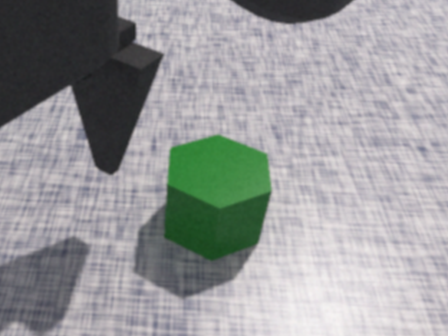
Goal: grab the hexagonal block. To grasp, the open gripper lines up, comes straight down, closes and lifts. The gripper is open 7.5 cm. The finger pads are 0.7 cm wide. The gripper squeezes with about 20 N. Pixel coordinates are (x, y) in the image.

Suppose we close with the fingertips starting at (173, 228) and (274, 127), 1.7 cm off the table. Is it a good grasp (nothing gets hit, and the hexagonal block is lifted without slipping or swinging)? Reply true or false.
true
